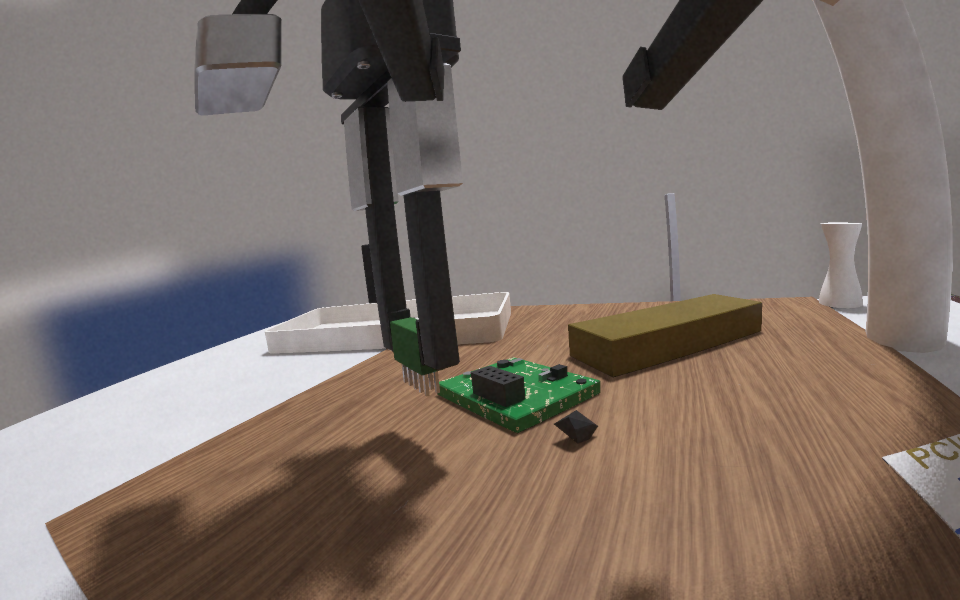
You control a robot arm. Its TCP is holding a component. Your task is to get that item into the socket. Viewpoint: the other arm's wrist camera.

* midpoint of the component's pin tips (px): (421, 387)
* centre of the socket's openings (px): (496, 374)
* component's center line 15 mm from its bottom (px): (417, 355)
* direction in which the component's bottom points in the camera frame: [0.06, 0.98, 0.20]
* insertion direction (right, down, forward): [0.10, 0.98, 0.17]
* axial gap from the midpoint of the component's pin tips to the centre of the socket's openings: 5.9 mm
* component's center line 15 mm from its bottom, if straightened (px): (416, 354)
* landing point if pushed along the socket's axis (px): (423, 399)

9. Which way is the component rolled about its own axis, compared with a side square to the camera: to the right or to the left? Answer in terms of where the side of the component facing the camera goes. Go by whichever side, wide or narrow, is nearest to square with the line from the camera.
right

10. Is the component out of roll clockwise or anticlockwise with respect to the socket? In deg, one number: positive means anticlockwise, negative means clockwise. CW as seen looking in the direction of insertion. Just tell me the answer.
0

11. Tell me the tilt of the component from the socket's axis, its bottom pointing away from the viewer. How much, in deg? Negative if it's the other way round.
2

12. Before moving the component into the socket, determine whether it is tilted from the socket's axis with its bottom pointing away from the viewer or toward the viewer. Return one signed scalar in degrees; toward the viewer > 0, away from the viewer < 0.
-2

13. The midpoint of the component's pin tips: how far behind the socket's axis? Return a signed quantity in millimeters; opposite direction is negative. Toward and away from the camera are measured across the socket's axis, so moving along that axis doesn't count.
-21.1

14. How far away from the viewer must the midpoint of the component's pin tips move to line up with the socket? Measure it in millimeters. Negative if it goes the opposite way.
21.1
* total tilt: 3°
